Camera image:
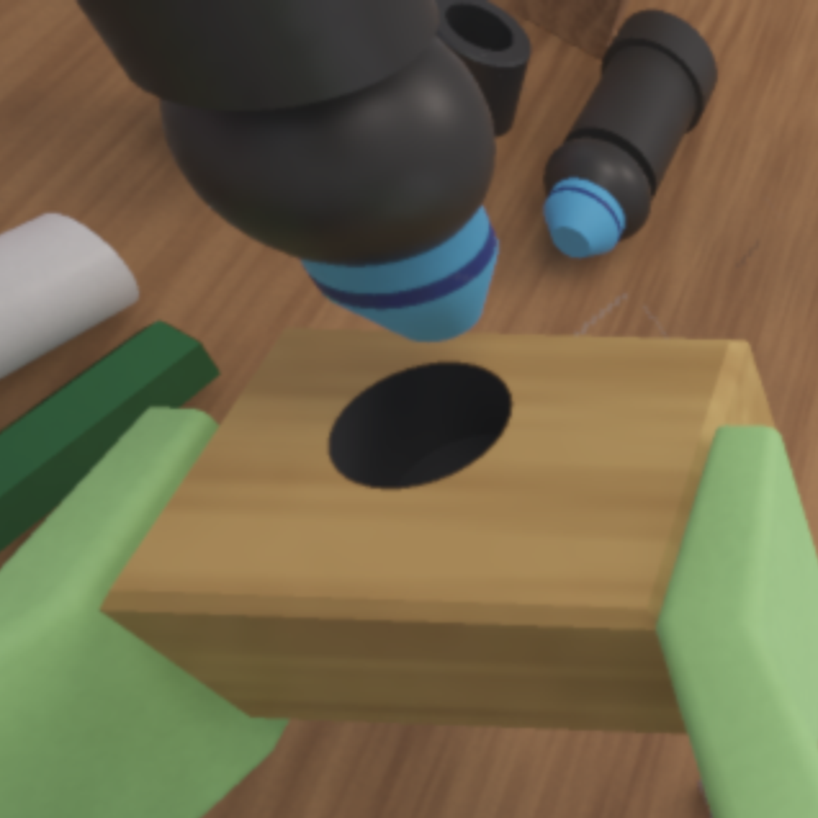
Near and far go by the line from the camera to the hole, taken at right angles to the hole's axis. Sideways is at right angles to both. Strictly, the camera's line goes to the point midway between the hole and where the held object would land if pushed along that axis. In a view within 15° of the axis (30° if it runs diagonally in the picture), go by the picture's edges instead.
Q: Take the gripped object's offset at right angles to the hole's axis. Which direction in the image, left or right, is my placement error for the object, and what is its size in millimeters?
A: Right, 5 mm
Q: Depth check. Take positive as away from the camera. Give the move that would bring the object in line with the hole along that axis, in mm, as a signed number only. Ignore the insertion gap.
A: -2
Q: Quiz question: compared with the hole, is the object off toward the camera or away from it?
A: Away from it
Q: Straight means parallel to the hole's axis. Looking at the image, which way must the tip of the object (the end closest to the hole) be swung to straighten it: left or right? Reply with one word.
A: right
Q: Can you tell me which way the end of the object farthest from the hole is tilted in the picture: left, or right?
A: Right
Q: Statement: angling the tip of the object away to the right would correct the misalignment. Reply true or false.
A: true
